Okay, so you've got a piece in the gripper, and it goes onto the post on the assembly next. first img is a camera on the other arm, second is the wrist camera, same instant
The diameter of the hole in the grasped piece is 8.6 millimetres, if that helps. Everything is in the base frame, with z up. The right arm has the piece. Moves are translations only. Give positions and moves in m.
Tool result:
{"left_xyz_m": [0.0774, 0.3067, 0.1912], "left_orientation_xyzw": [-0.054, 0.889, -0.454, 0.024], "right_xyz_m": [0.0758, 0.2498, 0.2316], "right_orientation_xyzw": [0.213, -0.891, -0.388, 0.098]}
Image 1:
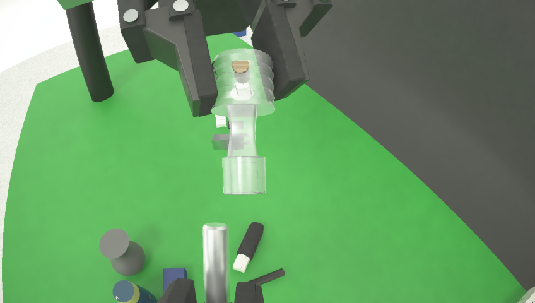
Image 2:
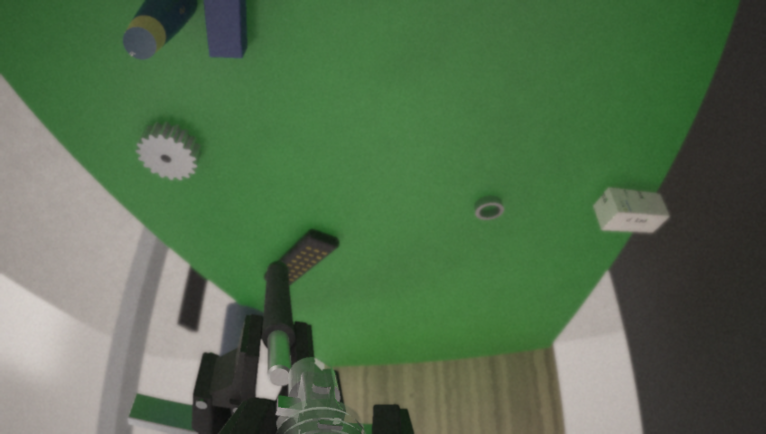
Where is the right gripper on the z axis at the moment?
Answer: 0.2316
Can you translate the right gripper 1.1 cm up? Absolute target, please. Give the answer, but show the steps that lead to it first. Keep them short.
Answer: Now at [0.0758, 0.2498, 0.2316]
Move by [0.0000, 0.0000, 0.0110]
x: 0.0758 + 0.0000 = 0.0758
y: 0.2498 + 0.0000 = 0.2498
z: 0.2316 + 0.0110 = 0.2426
Answer: [0.0758, 0.2498, 0.2426]
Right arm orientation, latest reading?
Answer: [0.213, -0.891, -0.388, 0.098]
